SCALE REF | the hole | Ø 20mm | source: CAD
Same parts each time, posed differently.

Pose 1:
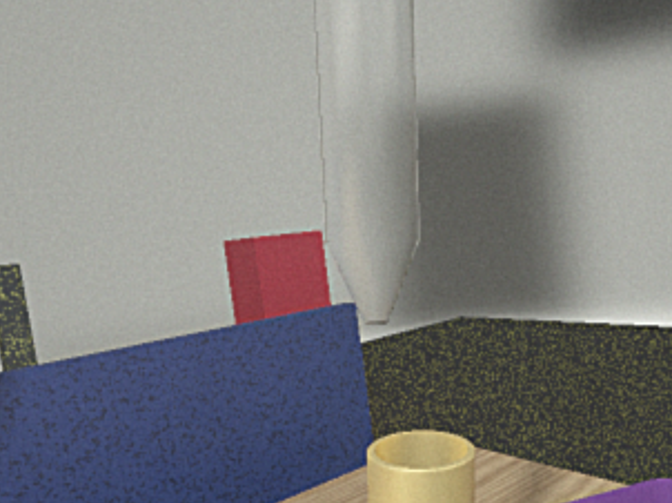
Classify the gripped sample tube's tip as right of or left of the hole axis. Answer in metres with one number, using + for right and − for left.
-0.0090
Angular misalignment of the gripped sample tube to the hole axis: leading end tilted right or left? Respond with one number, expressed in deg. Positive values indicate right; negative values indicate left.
0.9
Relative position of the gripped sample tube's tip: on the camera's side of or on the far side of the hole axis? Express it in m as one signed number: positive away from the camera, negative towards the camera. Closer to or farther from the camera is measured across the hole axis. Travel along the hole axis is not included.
-0.0007
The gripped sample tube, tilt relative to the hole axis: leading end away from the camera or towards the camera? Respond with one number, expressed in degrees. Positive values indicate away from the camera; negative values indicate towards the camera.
2.9
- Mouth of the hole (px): [421, 448]
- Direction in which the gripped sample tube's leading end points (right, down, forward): [0.02, 0.98, 0.18]
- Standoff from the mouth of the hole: 0.0275 m

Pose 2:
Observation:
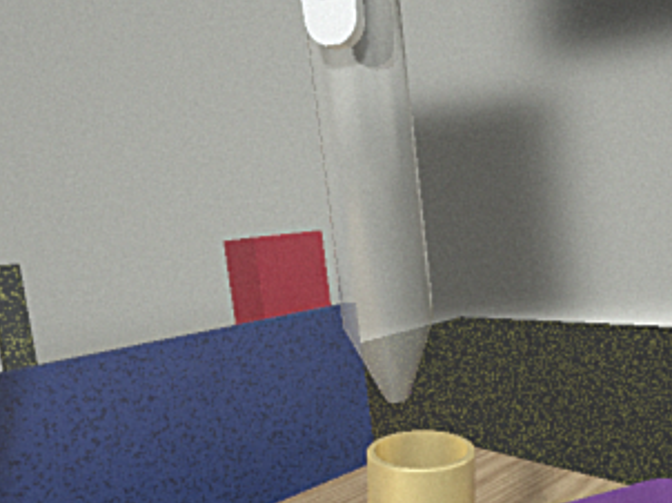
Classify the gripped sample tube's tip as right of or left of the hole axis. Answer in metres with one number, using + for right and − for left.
-0.0048
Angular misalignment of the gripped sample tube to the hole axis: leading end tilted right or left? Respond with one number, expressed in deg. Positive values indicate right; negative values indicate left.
5.5
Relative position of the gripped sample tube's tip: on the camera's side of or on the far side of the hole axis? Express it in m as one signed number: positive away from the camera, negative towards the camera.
0.0012
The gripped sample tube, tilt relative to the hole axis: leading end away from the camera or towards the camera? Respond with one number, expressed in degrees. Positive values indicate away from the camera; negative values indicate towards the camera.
0.8
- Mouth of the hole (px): [421, 448]
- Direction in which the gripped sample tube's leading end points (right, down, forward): [0.10, 0.98, 0.15]
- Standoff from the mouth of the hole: 0.0106 m

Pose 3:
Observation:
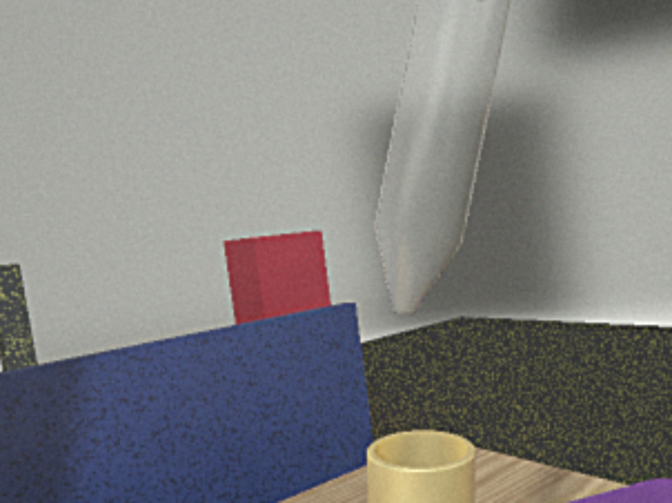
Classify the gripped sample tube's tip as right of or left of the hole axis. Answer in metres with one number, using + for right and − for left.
-0.0034
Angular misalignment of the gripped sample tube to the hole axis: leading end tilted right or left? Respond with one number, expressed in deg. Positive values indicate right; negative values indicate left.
-11.8
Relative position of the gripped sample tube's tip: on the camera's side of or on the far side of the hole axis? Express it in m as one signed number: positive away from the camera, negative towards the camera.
0.0051
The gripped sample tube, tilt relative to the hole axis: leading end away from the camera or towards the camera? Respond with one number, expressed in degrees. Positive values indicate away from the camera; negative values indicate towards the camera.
-1.0
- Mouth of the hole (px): [421, 448]
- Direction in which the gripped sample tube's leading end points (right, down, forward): [-0.19, 0.98, 0.10]
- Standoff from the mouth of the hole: 0.0286 m

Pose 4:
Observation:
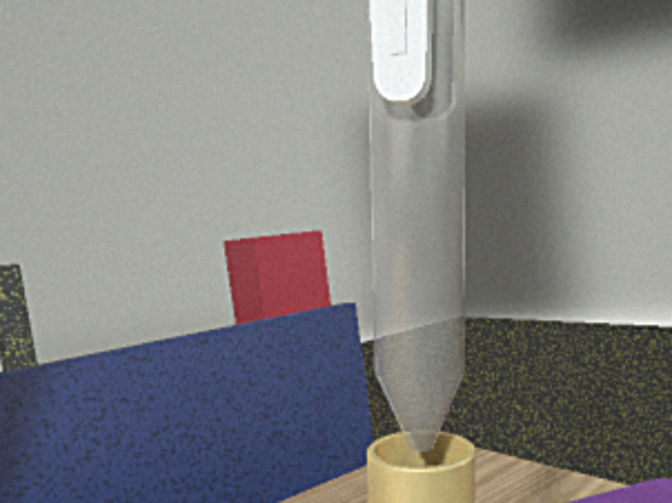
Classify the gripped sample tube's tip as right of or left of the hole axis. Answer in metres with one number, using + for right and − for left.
0.0000
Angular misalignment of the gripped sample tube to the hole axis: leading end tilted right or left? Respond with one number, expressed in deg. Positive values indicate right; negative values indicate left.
0.0
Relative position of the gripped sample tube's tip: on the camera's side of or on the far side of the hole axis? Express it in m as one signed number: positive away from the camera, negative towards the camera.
0.0000
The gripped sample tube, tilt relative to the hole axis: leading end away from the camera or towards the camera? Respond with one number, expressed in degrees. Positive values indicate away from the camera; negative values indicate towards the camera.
0.0
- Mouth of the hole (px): [421, 448]
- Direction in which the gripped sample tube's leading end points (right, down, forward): [0.01, 0.99, 0.13]
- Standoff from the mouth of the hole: 0.0001 m

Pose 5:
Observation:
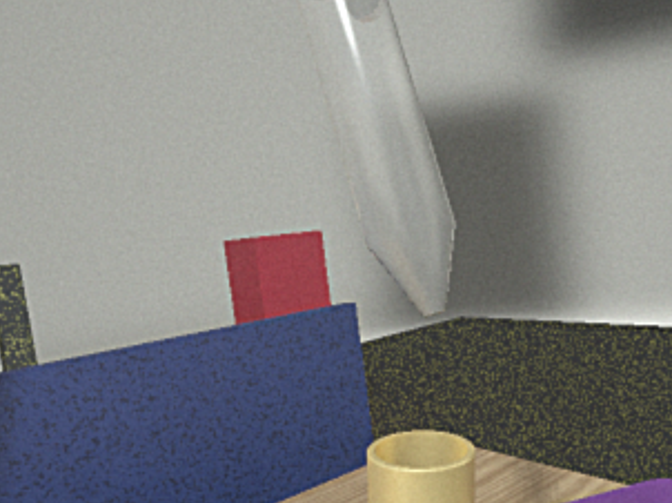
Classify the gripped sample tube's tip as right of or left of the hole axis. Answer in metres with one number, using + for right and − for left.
0.0032
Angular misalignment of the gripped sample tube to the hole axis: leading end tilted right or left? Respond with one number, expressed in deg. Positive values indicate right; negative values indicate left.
15.7
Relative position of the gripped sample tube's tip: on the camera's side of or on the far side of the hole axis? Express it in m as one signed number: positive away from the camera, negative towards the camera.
-0.0011
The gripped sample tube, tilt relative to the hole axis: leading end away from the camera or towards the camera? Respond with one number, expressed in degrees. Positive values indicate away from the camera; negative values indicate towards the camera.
-12.3
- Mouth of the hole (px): [421, 448]
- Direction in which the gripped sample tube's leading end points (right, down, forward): [0.28, 0.96, -0.08]
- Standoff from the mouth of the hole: 0.0293 m

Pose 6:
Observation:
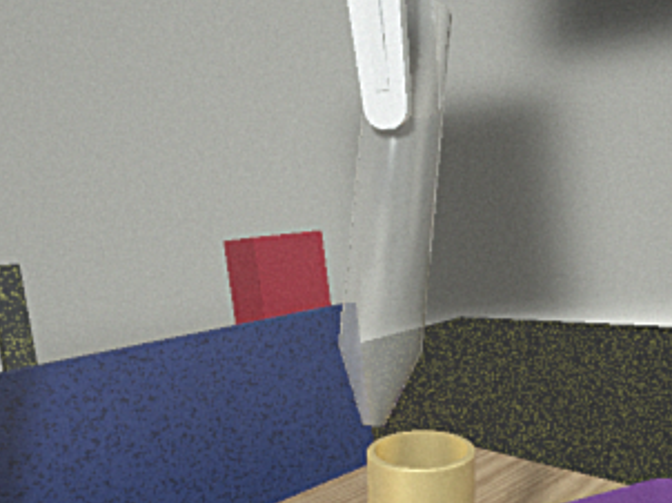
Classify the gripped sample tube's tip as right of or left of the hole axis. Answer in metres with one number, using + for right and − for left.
-0.0103
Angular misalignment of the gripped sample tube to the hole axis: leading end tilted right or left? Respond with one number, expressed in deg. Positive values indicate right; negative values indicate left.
-6.3
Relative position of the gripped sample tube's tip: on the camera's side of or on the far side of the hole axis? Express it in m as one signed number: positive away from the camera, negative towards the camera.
0.0079
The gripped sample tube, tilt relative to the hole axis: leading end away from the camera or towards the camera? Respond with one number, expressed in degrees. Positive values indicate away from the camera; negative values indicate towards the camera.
-12.7
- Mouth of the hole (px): [421, 448]
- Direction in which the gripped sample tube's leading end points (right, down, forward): [-0.09, 0.99, -0.10]
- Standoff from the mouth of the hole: 0.0029 m

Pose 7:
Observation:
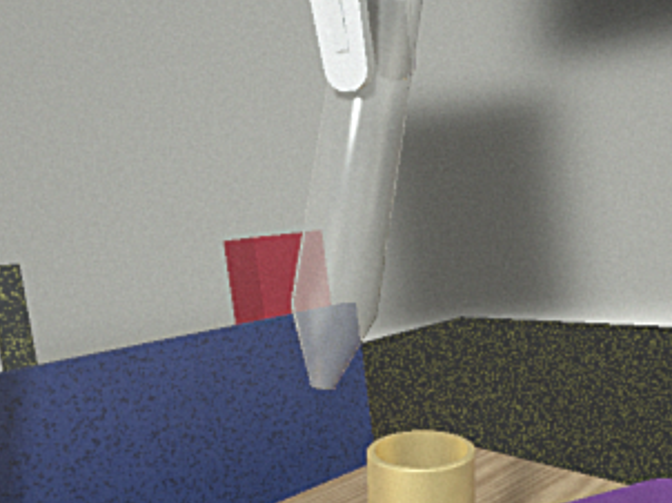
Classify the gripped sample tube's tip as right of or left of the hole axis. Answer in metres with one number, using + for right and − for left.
-0.0209
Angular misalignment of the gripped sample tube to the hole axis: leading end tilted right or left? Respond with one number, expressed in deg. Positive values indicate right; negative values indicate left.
-9.6
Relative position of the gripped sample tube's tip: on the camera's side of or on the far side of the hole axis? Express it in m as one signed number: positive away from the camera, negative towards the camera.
0.0060
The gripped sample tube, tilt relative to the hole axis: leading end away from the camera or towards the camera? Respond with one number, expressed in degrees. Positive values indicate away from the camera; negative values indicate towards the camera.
-14.5
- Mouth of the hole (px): [421, 448]
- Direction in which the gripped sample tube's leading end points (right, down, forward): [-0.13, 0.98, -0.13]
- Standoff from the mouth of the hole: 0.0123 m

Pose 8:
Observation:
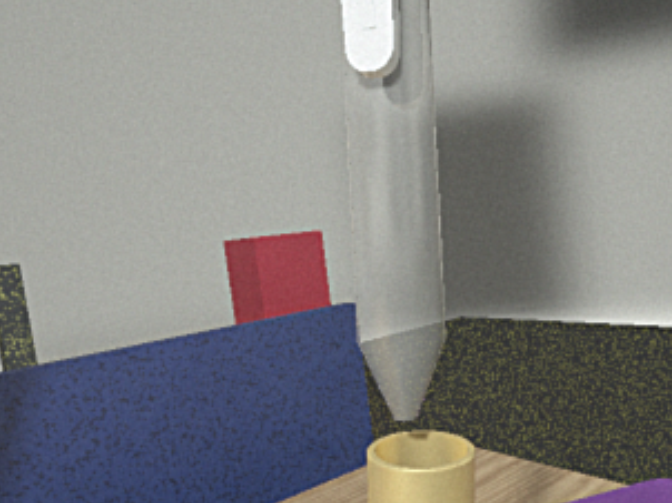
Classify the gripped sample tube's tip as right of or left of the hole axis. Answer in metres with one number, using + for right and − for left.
-0.0032
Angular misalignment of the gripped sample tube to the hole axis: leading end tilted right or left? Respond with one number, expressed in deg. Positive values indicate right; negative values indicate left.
2.0
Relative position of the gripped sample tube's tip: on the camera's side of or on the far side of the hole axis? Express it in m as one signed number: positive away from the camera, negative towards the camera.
0.0009
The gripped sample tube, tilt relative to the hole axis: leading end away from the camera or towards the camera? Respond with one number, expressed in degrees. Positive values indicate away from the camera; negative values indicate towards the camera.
-7.4
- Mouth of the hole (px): [421, 448]
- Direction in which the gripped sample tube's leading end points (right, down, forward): [0.05, 1.00, 0.00]
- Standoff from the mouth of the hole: 0.0063 m
